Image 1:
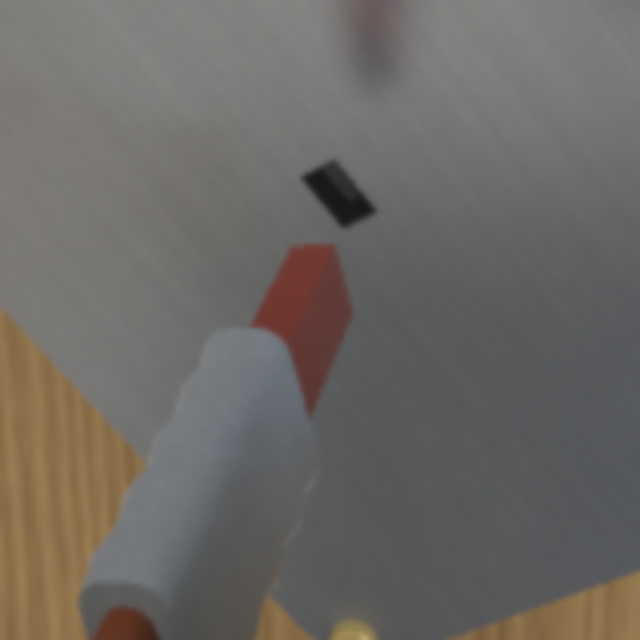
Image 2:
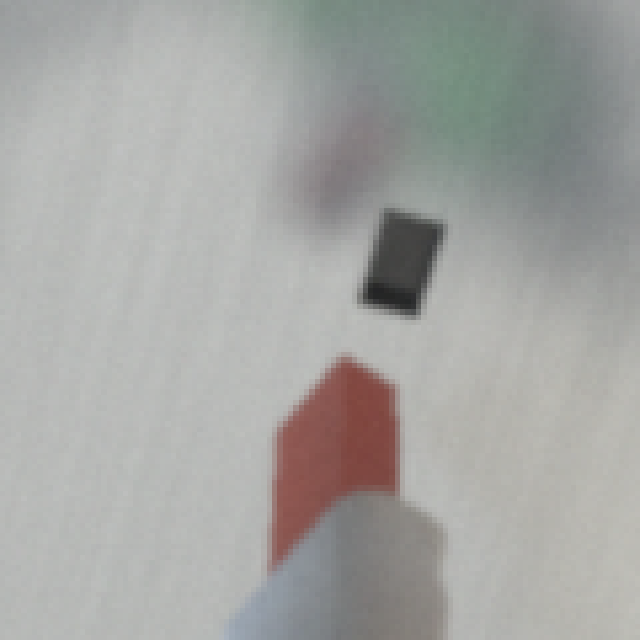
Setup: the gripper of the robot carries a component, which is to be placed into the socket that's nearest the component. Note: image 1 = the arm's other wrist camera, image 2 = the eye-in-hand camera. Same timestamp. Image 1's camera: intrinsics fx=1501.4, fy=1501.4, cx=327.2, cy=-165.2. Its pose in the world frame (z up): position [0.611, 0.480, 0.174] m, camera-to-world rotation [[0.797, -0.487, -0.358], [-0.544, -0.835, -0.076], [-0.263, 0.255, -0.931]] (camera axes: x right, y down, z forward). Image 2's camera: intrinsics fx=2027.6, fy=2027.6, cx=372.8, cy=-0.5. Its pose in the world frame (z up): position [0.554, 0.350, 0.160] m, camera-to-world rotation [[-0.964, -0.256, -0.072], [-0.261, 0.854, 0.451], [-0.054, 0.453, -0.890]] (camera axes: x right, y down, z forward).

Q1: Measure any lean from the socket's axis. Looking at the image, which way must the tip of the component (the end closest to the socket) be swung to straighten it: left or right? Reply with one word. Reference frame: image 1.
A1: left

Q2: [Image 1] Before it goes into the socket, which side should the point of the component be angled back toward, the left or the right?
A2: It should be angled back toward the left.

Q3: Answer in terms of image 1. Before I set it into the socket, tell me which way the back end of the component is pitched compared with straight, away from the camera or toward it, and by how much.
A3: Toward the camera by 3.6°

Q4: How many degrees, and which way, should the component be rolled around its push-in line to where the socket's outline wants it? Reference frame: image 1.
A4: 21.0° counterclockwise.

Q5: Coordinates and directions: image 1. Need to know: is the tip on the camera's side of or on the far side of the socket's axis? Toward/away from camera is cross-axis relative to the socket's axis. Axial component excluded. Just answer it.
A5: Camera's side

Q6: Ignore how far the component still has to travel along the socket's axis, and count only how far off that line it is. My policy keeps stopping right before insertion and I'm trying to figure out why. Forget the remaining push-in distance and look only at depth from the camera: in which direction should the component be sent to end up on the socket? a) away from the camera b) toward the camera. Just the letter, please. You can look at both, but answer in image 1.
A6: a

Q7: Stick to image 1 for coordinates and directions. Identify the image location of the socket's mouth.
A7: (339, 194)

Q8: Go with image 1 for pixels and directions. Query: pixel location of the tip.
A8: (323, 277)

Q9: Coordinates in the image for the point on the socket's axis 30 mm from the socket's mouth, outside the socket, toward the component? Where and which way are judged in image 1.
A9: (291, 404)

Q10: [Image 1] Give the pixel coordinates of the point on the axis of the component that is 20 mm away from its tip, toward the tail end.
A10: (258, 420)

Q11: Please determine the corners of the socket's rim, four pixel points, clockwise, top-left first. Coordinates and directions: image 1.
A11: (300, 177), (334, 159), (377, 212), (343, 229)

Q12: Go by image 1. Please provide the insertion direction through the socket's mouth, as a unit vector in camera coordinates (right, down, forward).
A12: [0.15, -0.41, 0.90]

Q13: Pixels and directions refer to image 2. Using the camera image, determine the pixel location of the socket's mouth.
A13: (401, 264)

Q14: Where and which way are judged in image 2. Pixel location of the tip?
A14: (336, 405)

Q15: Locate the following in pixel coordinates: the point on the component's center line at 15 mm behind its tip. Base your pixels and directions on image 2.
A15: (334, 553)

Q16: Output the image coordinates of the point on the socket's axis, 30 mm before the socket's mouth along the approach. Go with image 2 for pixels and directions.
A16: (407, 461)

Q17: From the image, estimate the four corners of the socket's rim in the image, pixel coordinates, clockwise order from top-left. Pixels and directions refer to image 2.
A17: (385, 209), (445, 225), (417, 318), (357, 303)

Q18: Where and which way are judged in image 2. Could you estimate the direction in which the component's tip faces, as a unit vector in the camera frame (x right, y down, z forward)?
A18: [-0.01, -0.41, 0.91]

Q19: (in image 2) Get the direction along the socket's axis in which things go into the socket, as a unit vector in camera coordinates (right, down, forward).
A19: [0.00, -0.28, 0.96]

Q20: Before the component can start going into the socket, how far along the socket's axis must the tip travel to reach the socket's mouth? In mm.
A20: 19 mm

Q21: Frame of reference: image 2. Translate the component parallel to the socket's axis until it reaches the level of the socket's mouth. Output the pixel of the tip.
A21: (341, 290)

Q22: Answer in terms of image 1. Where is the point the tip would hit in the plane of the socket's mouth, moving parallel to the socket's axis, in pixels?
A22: (350, 158)

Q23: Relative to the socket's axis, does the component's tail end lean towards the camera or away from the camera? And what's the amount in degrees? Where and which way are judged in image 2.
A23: 8.4° away
